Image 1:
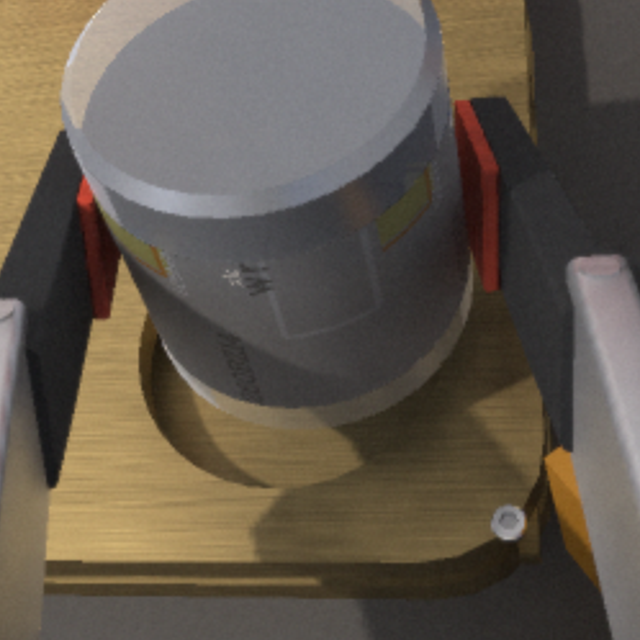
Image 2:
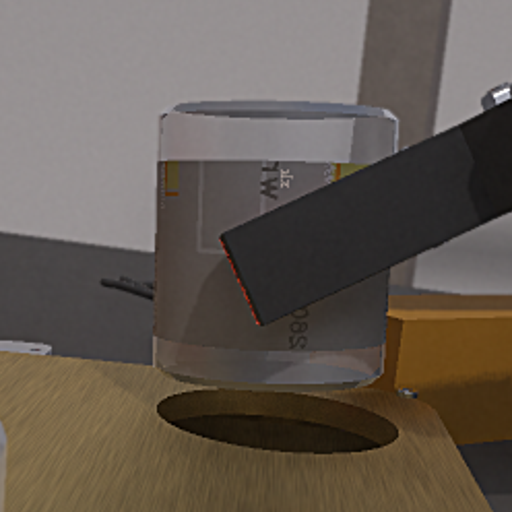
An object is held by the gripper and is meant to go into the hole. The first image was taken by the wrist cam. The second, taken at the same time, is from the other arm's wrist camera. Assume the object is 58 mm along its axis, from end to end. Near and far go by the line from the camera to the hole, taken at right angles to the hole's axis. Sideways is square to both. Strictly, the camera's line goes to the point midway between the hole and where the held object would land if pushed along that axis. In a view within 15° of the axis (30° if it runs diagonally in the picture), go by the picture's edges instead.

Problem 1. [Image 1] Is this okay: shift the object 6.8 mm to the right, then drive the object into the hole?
Not yet. That move goes the wrong way. Swing the object's top 5° to the left, pivoting on its lower end. Move the object 6.8 mm to the left. Then guide it straight in.

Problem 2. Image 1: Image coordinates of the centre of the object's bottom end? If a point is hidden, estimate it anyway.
(314, 290)

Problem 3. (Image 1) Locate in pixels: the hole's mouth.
(289, 332)

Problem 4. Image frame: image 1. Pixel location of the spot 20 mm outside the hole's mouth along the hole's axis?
(259, 273)

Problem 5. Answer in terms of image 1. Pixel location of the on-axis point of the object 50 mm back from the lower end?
(256, 90)

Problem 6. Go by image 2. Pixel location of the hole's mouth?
(276, 417)

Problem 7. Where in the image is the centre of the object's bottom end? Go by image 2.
(266, 374)

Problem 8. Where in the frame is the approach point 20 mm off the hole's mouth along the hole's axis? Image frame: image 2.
(286, 330)

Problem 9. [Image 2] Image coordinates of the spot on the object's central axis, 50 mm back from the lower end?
(276, 149)

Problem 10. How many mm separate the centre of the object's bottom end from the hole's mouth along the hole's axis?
8.4 mm

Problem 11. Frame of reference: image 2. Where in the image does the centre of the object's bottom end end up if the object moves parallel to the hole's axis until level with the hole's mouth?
(263, 409)

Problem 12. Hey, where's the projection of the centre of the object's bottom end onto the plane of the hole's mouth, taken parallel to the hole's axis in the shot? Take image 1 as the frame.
(325, 314)
